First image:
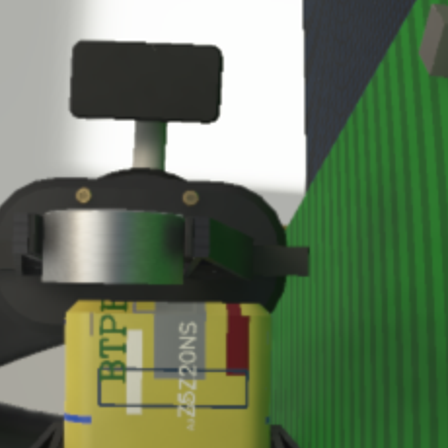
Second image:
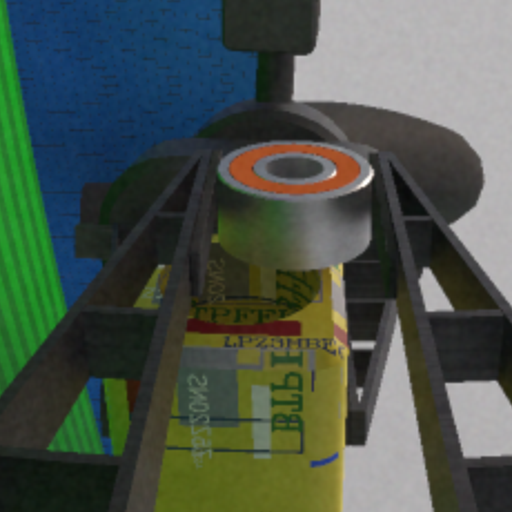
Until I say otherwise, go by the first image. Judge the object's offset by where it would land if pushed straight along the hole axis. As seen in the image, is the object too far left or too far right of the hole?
Too far left

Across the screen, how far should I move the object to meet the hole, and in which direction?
9.2 mm to the right

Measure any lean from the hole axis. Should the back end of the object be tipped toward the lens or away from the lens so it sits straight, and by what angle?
Away from the lens, 3°

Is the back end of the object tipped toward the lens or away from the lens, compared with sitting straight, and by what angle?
Toward the lens, 3°

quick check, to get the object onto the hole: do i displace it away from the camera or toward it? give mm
away from the camera, 9.1 mm

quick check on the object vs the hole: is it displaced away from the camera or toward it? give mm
toward the camera, 9.1 mm
